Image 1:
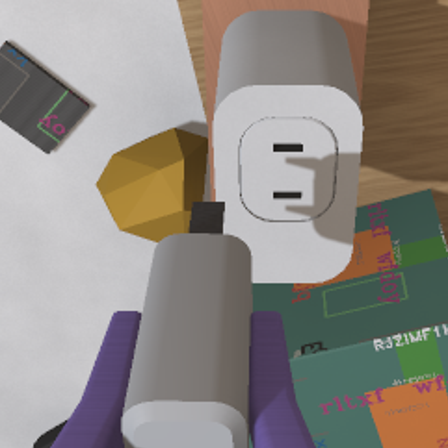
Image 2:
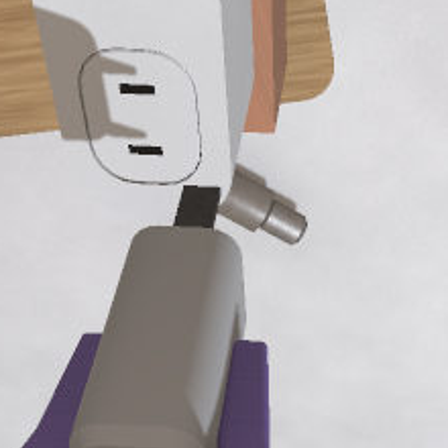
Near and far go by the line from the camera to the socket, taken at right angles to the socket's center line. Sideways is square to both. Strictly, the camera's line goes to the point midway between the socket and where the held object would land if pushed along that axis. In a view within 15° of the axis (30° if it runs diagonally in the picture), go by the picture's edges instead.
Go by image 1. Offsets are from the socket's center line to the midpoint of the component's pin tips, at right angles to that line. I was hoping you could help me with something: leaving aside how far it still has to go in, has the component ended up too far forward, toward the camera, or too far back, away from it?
forward
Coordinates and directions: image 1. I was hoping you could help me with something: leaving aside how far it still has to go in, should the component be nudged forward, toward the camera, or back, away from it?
back
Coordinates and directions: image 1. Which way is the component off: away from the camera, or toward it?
toward
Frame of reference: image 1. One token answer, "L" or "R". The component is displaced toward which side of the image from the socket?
L
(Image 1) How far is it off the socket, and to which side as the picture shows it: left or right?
16 mm to the left
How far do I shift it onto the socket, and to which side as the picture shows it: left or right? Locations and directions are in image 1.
16 mm to the right
